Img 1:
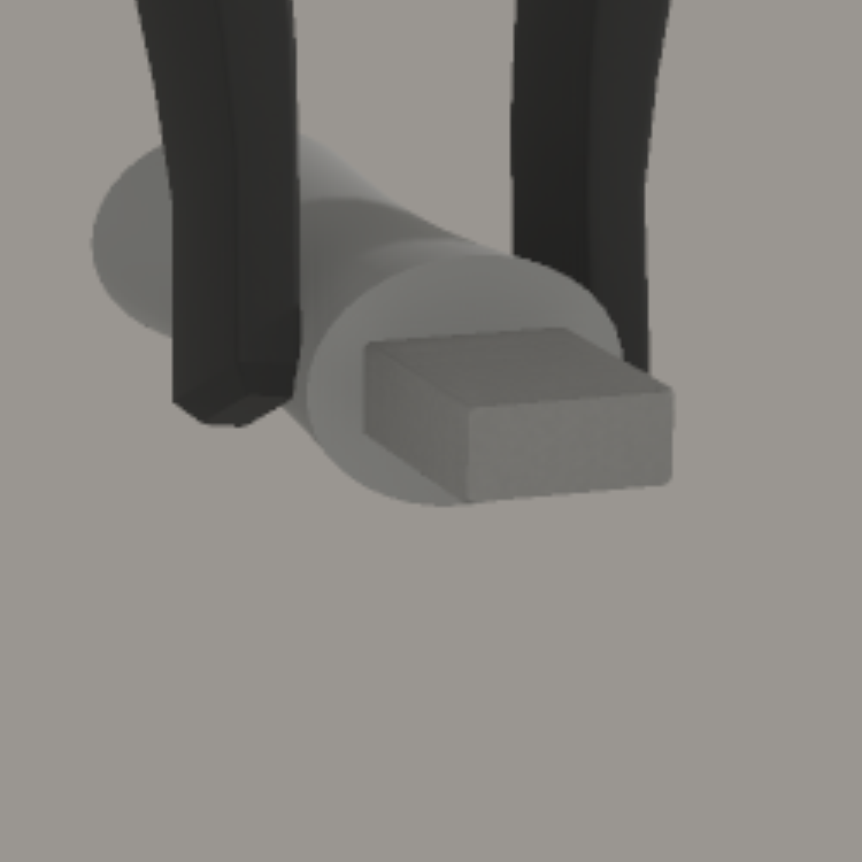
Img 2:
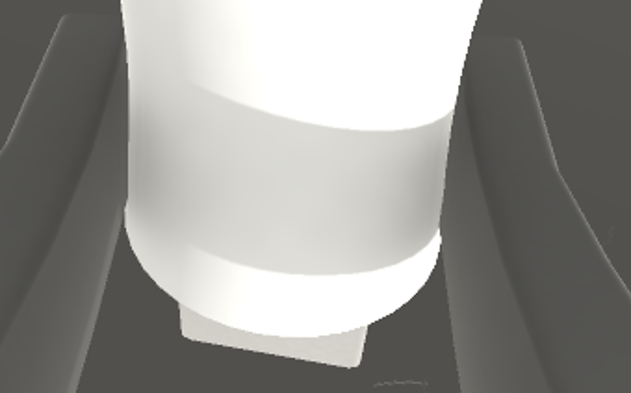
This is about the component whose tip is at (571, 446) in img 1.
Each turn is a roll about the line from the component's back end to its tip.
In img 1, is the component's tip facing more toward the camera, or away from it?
Toward
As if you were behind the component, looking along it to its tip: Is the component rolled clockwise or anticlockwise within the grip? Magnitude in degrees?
Clockwise, 8°
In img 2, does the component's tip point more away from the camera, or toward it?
Away
